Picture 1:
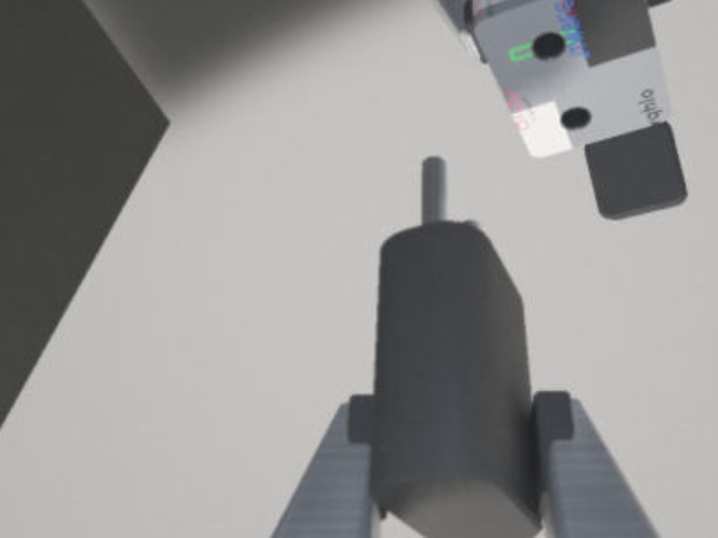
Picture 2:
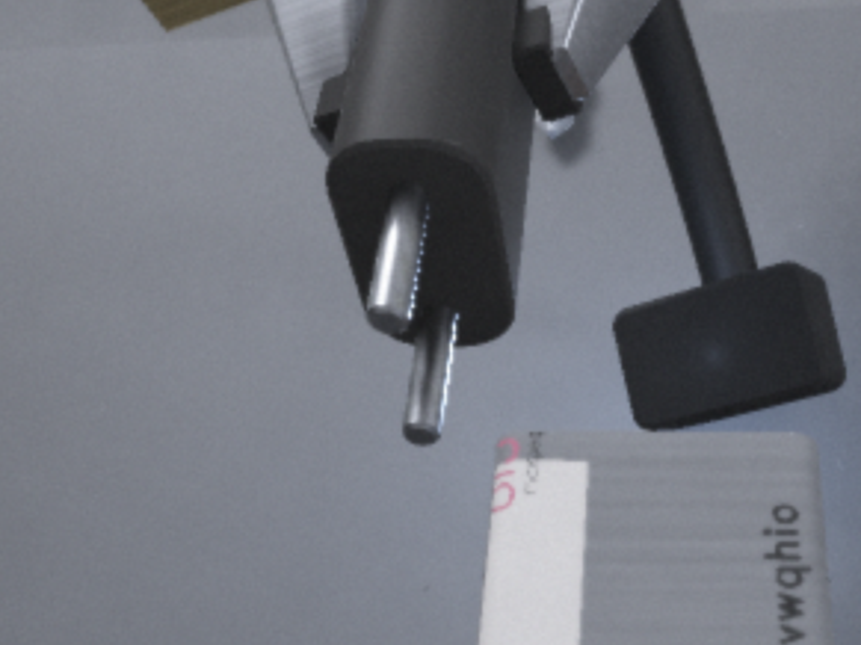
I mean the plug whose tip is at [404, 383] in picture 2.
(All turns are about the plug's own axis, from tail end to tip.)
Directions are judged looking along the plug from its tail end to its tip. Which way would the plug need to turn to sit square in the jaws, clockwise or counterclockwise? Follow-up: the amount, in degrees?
clockwise, 19.2 degrees
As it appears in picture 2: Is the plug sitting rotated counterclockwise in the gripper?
no
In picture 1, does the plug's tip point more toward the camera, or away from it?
away
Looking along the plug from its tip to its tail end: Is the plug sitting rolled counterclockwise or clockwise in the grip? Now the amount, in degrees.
clockwise, 19.2 degrees
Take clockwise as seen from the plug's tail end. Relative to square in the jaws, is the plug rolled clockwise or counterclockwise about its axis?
counterclockwise
